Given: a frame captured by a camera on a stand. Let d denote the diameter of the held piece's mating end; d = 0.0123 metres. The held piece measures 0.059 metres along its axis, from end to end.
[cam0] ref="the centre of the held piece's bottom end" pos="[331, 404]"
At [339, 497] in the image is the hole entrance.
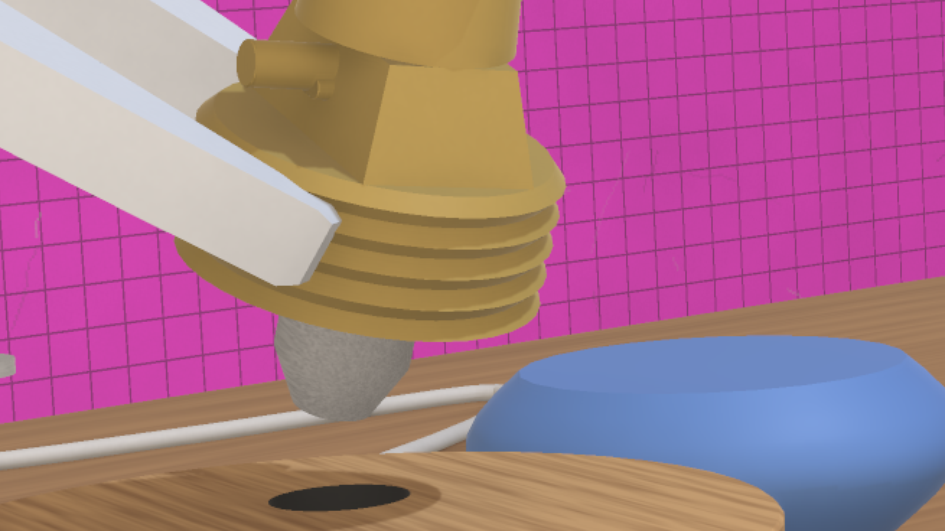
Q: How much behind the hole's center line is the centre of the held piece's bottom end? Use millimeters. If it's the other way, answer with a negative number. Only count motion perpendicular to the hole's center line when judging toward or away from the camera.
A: 0
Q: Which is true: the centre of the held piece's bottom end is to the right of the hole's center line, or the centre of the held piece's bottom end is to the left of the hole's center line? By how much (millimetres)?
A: 0 mm
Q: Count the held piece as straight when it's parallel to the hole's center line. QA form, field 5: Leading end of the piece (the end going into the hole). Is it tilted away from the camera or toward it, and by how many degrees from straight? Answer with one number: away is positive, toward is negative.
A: 14°
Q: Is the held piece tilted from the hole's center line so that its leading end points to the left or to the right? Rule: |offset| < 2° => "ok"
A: left
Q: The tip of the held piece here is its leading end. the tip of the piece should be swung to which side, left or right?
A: right
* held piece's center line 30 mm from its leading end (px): [393, 91]
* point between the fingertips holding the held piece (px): [376, 230]
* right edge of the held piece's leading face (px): [371, 410]
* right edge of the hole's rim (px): [410, 492]
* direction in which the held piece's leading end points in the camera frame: [-0.22, 0.92, 0.32]
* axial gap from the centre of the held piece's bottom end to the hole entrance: 9 mm
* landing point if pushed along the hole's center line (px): [337, 497]
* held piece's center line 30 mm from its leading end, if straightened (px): [312, 72]
